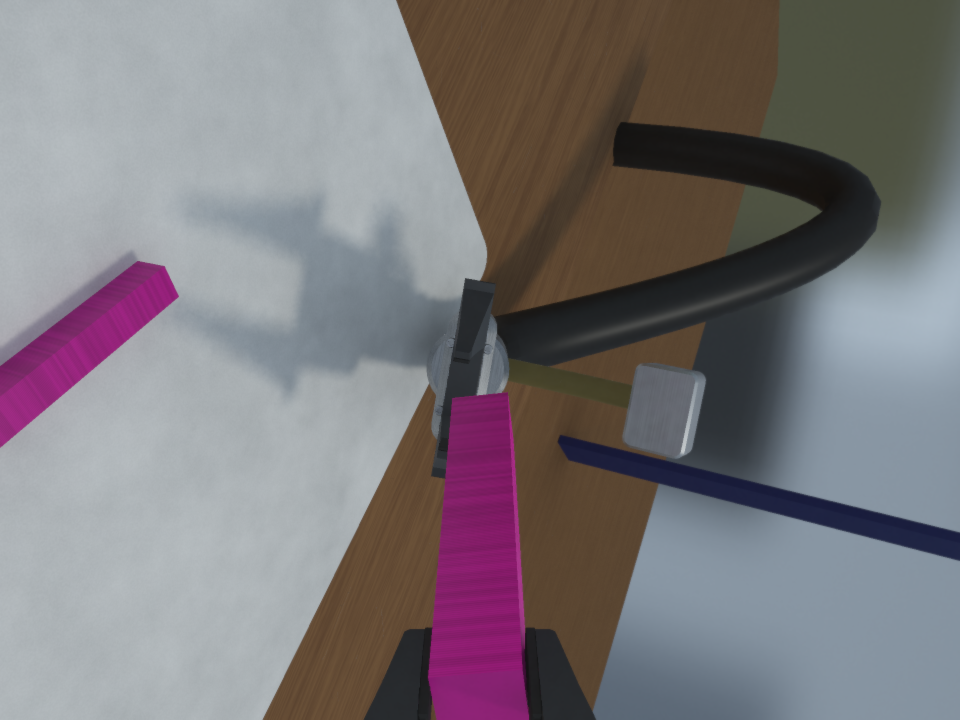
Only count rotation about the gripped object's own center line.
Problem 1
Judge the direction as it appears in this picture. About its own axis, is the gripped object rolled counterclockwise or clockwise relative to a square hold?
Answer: Counterclockwise
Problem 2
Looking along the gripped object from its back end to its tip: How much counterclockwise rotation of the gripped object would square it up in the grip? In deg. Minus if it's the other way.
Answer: -7
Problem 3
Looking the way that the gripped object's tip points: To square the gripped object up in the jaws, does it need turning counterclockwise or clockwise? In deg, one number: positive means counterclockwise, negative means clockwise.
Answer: -7
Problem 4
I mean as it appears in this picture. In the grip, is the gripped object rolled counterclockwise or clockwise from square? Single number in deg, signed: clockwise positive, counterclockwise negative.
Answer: -7
